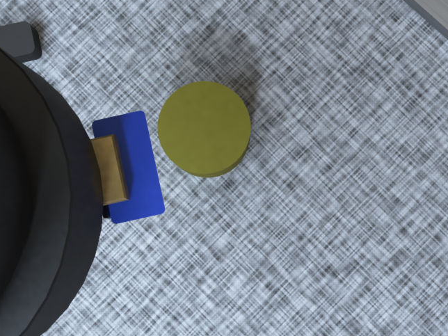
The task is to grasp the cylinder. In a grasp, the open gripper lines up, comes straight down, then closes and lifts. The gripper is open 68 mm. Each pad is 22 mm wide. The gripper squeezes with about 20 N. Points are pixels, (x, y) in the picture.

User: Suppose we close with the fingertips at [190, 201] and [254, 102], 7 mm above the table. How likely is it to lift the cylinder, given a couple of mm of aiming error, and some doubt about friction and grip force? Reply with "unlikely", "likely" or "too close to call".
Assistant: likely
